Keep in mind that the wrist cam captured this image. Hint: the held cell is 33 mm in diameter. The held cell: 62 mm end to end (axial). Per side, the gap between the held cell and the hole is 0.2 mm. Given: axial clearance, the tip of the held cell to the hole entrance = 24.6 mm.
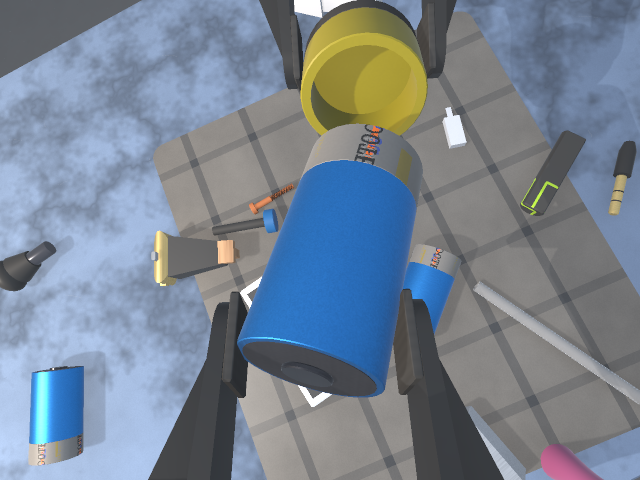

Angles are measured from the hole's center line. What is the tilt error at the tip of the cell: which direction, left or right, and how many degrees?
Right, 14.1°
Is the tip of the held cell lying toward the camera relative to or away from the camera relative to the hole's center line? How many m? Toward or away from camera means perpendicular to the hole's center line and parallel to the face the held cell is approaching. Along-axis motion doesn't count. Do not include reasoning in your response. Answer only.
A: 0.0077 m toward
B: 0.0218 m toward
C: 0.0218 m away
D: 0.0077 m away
D
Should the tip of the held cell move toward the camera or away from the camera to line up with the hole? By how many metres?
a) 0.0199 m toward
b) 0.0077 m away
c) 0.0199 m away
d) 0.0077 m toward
d
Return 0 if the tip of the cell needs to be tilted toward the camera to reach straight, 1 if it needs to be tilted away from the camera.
1
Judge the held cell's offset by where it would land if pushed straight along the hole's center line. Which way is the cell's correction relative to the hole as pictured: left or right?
Right
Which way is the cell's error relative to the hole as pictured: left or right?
Left
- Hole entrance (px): (363, 98)
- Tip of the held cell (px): (365, 168)
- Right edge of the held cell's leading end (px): (422, 173)
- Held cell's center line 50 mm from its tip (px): (321, 324)
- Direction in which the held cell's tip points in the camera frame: [0.26, -0.81, 0.52]
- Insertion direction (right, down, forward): [0.03, -0.78, 0.63]
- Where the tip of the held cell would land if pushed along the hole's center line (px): (362, 119)
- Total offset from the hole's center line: 0.0077 m
